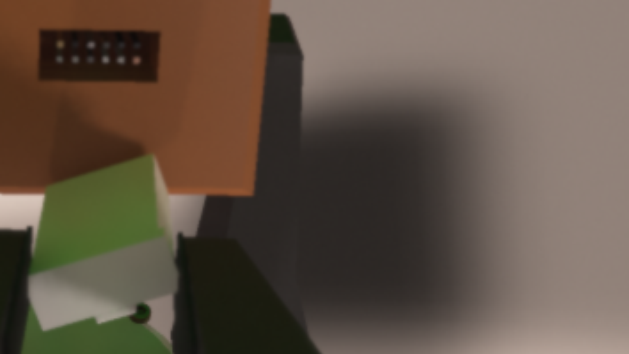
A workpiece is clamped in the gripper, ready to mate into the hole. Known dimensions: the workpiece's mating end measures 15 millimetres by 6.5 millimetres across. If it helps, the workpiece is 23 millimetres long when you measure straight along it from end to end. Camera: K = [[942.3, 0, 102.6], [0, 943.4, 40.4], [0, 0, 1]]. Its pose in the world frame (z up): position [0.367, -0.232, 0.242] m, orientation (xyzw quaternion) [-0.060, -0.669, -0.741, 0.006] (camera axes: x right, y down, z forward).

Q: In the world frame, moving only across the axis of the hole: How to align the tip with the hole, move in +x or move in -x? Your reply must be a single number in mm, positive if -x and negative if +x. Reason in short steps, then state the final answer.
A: Move right ≈ 2.0 mm, along [-0.99, 0.10, -0.08]
Move away from the camera ≈ -18.3 mm, along [-0.05, 0.21, 0.98]
x: 2.0 × -0.99 + -18.3 × -0.05 = -1.1 mm
=> +1.1
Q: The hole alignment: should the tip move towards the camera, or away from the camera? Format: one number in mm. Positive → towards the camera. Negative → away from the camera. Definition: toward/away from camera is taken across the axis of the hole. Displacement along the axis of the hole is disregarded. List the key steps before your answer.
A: Tip at (107, 190), hole at (99, 56)
Gap along the axis ≈ 1.1 mm
Pushed straight in, it lands at (107, 186)
Its miss has a component of 129.8 px away from the camera
Scale that way ≈ 7.08 px/mm
Offset = 129.8 / 7.08 = 18.3 mm
=> +18.3
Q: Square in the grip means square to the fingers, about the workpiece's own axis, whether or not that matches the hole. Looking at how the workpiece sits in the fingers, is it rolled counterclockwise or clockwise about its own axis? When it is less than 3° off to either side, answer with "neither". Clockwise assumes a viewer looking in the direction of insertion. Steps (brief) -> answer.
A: Across its tip, its midline runs from (54, 206) to (161, 173)
Square in the fingers, that would run from (51, 187) to (164, 192)
So it's rolled about 21° counterclockwise
=> counterclockwise
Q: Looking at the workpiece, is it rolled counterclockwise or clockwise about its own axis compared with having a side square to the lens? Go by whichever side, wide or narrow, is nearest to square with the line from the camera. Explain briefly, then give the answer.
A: Across its tip, its midline runs from (54, 206) to (161, 173)
Square to the camera, that would run from (51, 187) to (164, 193)
So it's rolled about 22° counterclockwise
=> counterclockwise
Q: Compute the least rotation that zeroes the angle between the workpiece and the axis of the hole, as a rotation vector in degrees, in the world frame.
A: [-1, -1, -5]
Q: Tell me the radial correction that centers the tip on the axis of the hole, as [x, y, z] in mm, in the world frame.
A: [-1.0, -3.7, -18.1]
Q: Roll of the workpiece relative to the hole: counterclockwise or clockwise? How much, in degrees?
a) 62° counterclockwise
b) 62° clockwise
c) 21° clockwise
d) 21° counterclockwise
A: d
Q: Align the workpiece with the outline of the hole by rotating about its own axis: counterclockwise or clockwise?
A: clockwise
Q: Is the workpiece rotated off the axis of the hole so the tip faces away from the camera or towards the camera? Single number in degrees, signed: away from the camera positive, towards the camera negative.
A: +1
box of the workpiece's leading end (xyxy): [46, 152, 168, 227]
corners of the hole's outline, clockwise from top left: (39, 28), (160, 30), (157, 82), (38, 81)
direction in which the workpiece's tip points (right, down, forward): [0.03, -0.29, 0.96]
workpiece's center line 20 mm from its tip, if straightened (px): (120, 269)
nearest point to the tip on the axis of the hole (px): (99, 58)
